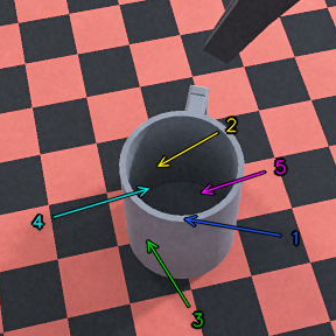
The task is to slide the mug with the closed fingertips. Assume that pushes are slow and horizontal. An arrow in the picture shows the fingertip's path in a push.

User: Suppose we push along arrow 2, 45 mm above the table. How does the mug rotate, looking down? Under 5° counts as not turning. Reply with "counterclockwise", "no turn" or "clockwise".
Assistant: counterclockwise
